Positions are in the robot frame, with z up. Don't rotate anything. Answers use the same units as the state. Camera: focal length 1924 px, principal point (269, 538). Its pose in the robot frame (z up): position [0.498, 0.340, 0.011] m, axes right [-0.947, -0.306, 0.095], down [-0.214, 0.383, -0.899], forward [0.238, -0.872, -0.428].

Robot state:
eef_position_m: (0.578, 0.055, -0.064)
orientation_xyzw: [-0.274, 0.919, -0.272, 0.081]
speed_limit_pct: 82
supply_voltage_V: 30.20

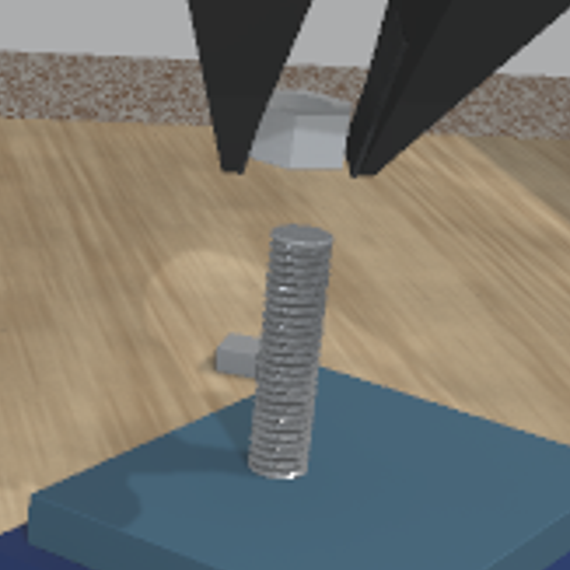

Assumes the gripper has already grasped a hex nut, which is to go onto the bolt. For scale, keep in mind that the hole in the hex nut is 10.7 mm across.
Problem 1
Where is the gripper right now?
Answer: (0.578, 0.055, -0.064)
